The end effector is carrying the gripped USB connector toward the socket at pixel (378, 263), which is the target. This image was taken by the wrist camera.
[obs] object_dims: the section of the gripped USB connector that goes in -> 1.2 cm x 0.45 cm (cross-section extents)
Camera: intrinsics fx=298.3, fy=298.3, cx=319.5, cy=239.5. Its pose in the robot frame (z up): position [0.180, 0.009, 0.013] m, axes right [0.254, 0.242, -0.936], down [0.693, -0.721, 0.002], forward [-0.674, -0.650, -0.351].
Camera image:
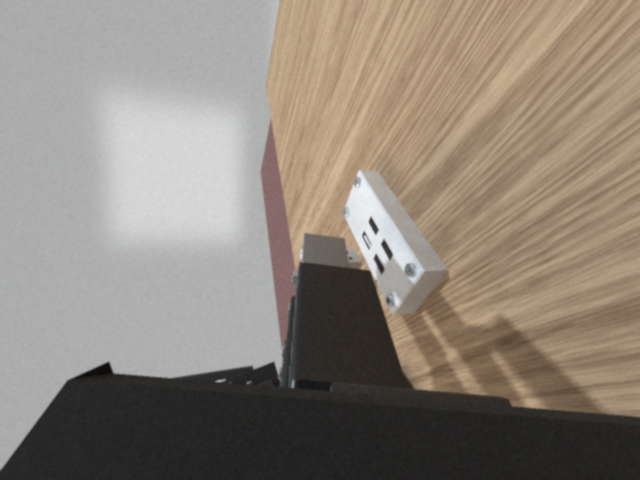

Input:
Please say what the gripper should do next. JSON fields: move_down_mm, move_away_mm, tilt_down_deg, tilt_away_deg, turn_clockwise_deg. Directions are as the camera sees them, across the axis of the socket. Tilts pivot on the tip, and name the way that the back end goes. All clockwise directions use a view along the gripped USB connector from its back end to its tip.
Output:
{"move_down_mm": 3.3, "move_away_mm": 3.2, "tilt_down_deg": -1, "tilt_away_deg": 3, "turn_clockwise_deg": 10}
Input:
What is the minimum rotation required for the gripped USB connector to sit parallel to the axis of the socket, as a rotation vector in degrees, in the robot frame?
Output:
[1, -3, 0]
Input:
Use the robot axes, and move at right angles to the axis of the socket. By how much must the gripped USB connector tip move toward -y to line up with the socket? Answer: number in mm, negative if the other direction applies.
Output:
4.6
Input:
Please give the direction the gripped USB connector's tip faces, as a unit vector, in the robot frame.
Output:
[-0.05, -0.02, -1.00]
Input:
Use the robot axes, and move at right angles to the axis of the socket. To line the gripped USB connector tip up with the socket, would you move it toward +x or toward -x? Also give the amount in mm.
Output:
+x, 0.4 mm
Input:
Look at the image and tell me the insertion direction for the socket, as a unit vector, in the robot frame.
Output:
[0.00, 0.00, -1.00]
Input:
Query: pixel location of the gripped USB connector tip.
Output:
(356, 258)
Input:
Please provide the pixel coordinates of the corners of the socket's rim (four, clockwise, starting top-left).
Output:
(376, 252), (384, 269), (381, 275), (373, 258)
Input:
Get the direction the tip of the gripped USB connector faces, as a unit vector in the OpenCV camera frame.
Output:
[0.92, -0.02, 0.39]
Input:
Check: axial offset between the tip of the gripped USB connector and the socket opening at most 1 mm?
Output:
no
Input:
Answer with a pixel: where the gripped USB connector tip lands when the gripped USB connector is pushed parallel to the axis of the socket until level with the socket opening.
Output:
(381, 257)
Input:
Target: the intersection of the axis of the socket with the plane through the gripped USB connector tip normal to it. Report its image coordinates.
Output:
(354, 264)
